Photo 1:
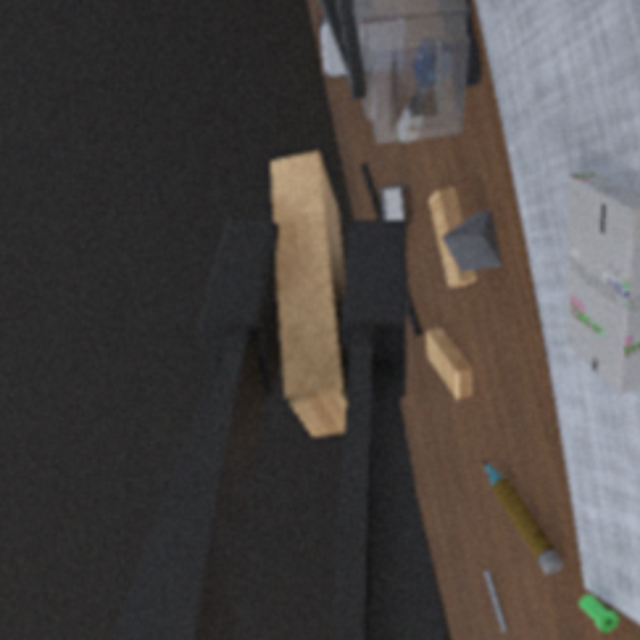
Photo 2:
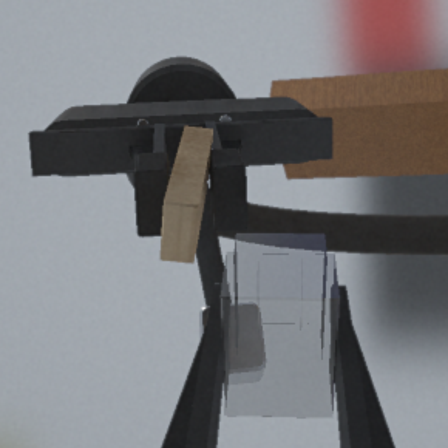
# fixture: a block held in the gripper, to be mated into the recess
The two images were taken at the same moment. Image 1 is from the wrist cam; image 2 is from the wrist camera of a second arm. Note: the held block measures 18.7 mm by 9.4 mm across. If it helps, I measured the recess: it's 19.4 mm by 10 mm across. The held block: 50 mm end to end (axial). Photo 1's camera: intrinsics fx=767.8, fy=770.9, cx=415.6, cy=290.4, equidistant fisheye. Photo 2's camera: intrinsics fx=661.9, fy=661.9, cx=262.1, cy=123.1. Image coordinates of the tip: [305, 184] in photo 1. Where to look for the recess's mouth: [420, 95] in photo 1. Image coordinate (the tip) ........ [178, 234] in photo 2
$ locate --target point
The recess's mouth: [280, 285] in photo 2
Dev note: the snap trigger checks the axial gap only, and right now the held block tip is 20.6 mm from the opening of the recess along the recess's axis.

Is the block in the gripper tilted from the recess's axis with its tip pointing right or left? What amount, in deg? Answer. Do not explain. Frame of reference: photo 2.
1° right
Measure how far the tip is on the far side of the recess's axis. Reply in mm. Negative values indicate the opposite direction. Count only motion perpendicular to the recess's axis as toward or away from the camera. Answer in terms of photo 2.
4
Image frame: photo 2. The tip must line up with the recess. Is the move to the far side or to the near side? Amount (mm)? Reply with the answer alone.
4 mm to the near side
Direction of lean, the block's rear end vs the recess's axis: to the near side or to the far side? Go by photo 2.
Far side
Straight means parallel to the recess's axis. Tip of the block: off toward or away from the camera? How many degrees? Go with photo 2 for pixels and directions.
Toward, 2°
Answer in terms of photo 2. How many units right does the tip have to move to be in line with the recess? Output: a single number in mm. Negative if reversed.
27
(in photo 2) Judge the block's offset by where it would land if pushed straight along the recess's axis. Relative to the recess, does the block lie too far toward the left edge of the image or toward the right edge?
It lies too far toward the left edge.
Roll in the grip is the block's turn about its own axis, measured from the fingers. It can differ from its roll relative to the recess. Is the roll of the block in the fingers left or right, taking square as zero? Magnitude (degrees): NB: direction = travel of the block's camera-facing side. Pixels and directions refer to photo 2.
6° right
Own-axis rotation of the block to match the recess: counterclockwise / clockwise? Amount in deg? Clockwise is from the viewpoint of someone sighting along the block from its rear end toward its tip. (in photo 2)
7° clockwise
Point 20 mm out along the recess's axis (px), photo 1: [437, 165]
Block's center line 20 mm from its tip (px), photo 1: [312, 266]
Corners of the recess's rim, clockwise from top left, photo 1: [397, 66], [444, 61], [441, 121], [398, 126]
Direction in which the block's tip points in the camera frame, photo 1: [-0.15, -0.85, 0.51]
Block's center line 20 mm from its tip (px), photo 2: [187, 196]
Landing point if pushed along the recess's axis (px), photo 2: [166, 284]
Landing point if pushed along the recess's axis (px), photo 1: [297, 109]
